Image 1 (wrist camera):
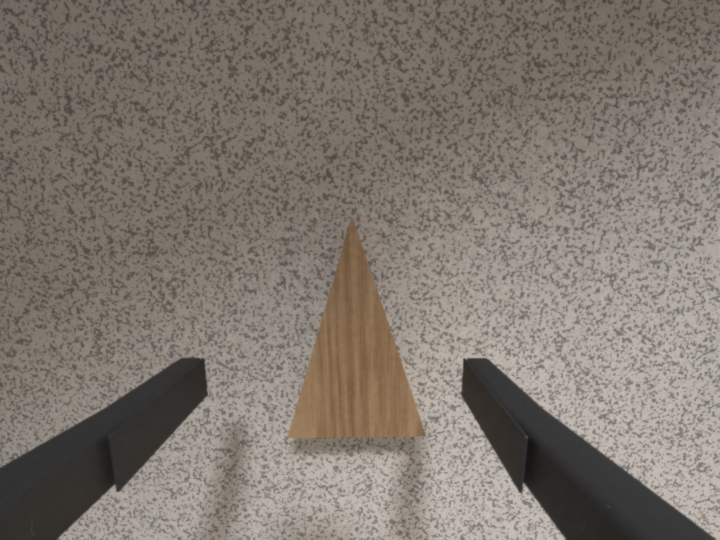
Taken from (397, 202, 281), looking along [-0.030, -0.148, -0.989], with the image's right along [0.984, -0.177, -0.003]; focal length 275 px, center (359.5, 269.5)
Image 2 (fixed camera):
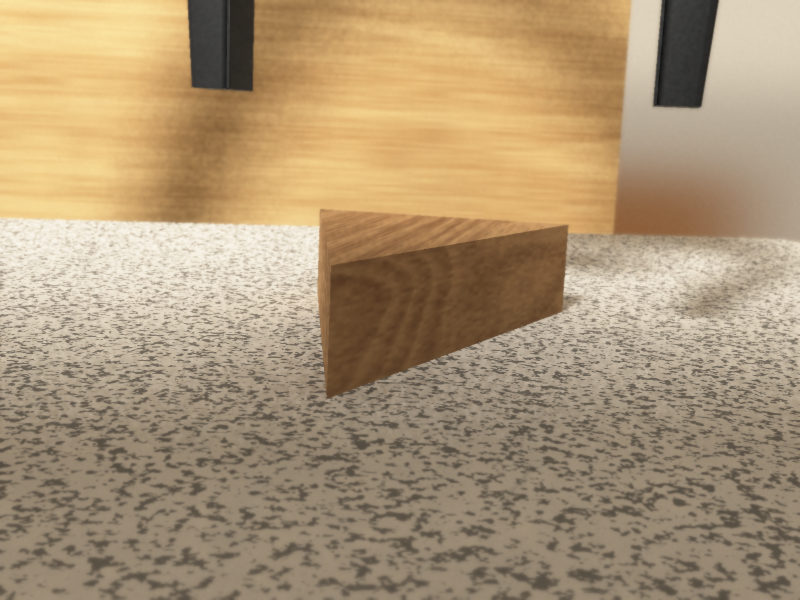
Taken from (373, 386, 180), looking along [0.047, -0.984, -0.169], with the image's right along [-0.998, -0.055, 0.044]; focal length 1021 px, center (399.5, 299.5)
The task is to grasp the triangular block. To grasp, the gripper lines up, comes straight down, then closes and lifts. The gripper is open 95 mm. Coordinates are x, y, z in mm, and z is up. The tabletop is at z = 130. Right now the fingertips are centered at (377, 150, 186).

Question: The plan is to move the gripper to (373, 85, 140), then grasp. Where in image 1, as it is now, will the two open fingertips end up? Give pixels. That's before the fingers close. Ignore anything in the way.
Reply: (273, 437) and (439, 438)

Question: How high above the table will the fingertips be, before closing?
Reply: 10 mm

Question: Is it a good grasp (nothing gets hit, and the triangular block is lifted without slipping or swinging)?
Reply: No.

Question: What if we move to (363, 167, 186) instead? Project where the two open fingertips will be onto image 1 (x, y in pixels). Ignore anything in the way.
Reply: (155, 340) and (416, 340)

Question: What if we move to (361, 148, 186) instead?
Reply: (165, 388) and (418, 389)

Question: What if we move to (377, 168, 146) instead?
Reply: (240, 300) and (428, 300)
